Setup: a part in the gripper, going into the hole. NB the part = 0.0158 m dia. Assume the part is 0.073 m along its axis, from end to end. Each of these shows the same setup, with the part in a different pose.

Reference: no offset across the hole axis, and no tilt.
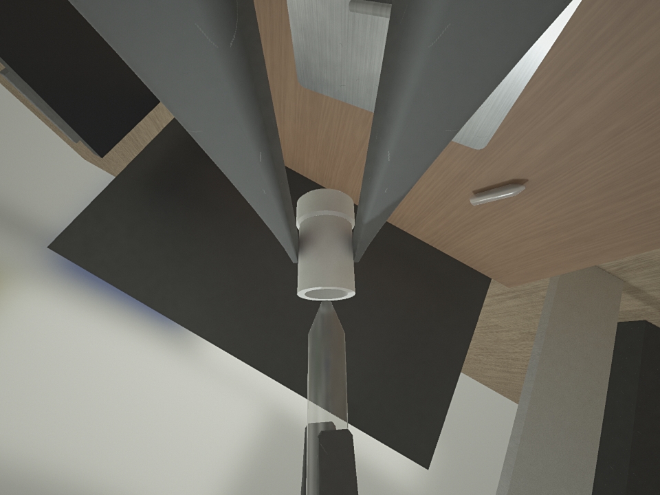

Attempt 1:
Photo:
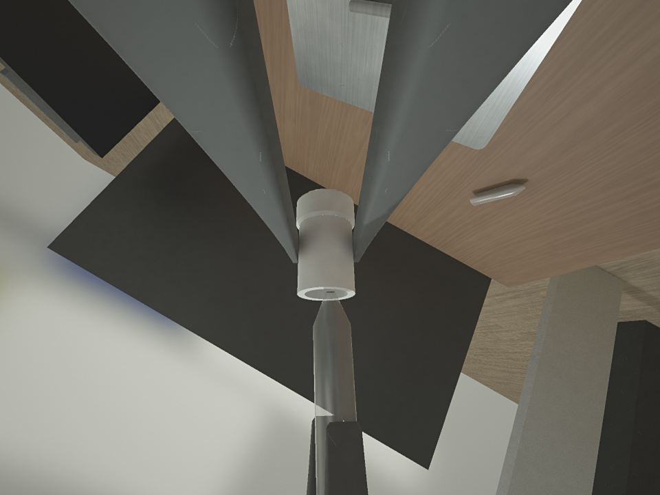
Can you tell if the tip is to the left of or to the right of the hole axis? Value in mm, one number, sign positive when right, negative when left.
2
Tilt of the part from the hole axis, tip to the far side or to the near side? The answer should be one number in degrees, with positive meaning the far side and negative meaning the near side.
-2
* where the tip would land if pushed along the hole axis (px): [330, 291]
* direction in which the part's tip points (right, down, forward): [-0.04, -0.94, 0.35]

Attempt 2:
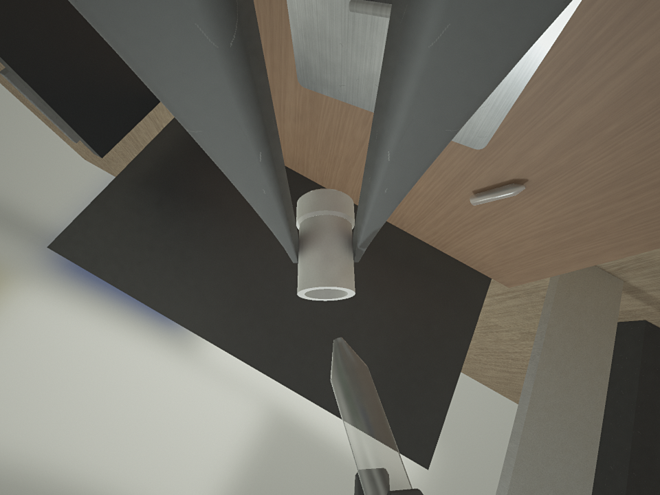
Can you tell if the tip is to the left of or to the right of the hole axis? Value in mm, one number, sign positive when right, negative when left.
5
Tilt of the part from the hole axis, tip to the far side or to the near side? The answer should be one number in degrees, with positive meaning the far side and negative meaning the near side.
10
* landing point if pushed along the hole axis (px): [336, 293]
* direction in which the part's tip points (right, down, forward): [-0.31, -0.80, 0.51]

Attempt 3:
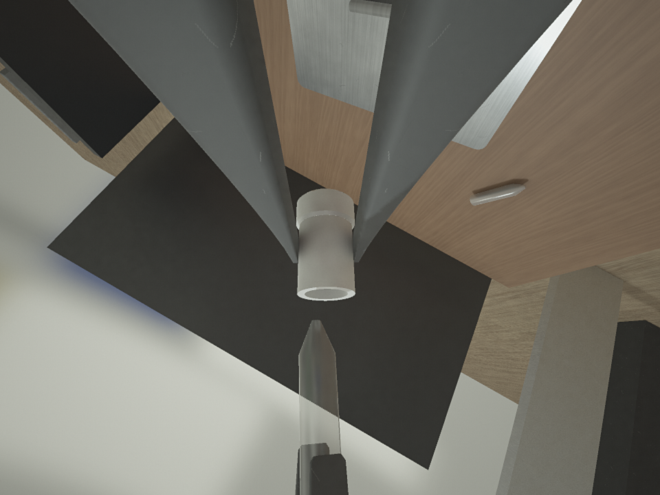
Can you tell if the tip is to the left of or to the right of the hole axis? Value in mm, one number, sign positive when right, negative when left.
-5
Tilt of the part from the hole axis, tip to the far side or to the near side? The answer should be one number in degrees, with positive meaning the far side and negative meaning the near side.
2
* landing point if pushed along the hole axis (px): [316, 296]
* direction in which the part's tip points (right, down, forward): [-0.05, -0.91, 0.41]

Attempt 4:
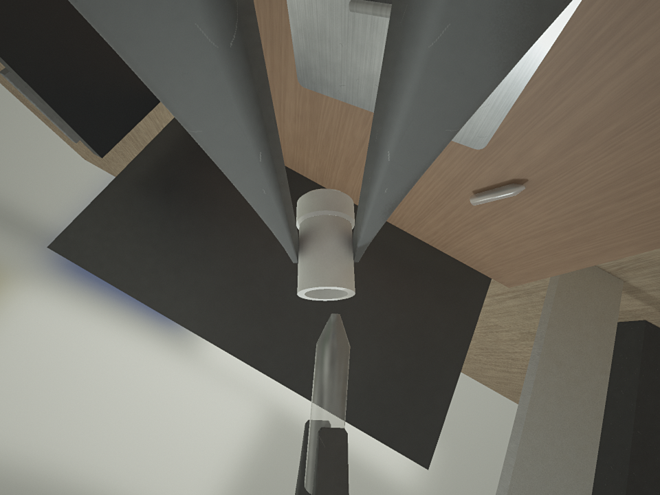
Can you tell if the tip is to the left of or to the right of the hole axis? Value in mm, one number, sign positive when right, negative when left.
4
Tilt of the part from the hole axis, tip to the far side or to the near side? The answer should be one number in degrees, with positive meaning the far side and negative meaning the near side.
-13
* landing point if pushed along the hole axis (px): [335, 298]
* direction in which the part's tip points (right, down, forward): [0.08, -0.98, 0.17]

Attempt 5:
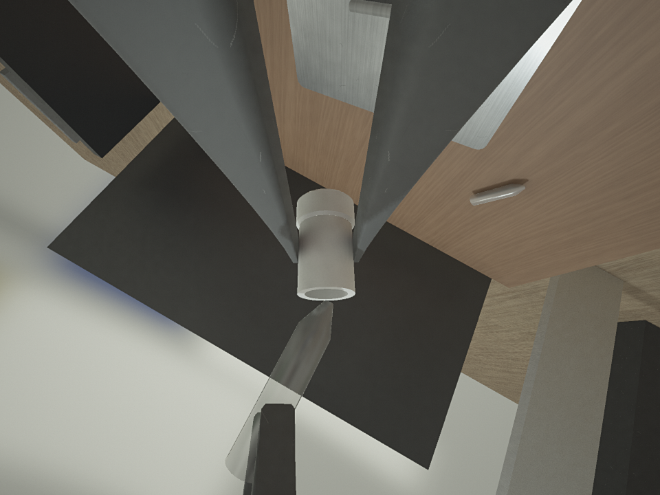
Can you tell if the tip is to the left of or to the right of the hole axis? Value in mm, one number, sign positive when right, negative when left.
1
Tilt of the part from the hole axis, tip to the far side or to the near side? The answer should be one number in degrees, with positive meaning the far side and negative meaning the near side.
-6
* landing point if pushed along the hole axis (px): [329, 295]
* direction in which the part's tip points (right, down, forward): [0.46, -0.85, 0.26]
